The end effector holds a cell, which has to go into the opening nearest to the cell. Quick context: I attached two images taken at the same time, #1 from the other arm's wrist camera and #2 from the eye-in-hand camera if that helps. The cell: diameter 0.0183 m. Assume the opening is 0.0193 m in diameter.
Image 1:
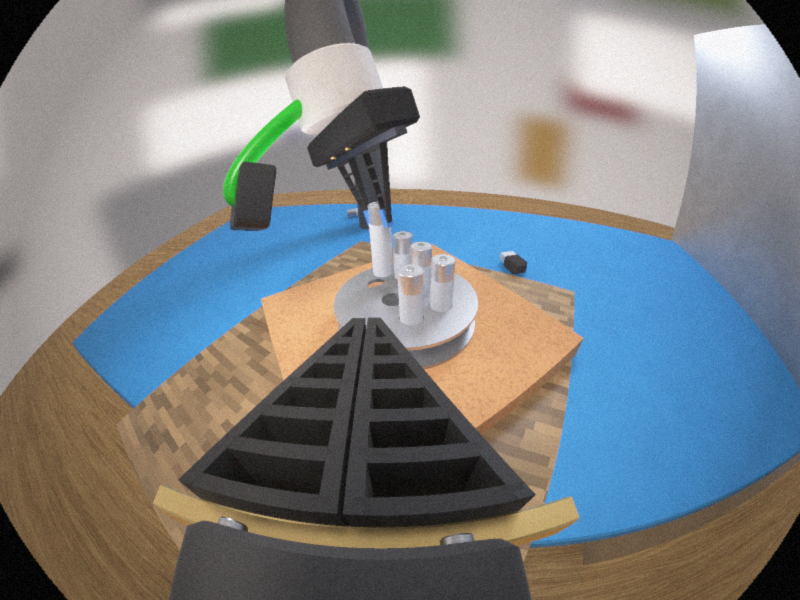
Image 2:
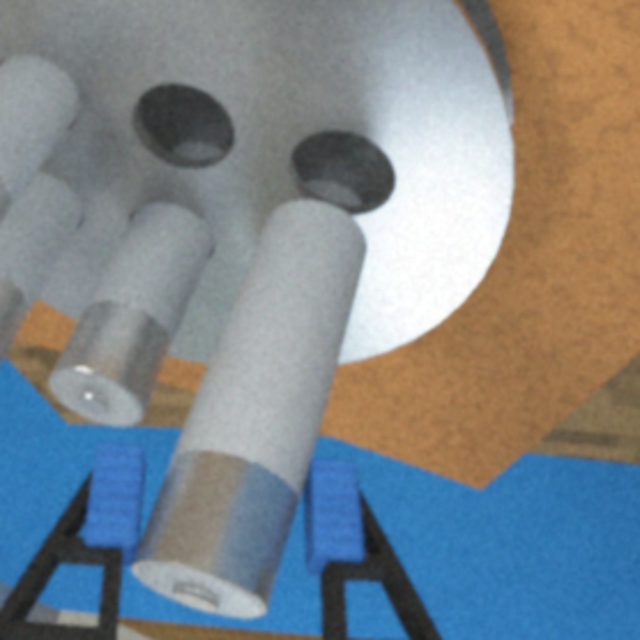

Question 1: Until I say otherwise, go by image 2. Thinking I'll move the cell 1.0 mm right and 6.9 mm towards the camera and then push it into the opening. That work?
Yes. It's already straight, so go ahead.

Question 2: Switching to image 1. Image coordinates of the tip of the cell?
(383,272)

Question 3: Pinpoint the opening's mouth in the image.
(377,284)

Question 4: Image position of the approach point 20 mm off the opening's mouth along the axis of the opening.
(375,265)

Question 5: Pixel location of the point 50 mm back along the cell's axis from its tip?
(379,221)

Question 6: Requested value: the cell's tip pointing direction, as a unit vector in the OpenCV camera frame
[0.02, 0.82, 0.58]

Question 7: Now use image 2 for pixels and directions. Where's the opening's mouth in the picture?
(342,175)

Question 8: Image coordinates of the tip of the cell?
(316,239)

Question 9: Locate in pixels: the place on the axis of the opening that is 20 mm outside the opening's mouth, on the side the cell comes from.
(319,249)

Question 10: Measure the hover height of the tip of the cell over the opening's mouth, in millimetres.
10.9 mm

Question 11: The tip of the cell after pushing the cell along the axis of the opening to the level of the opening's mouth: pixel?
(328,200)

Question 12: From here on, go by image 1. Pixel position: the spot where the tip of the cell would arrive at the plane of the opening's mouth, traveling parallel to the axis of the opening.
(384,282)
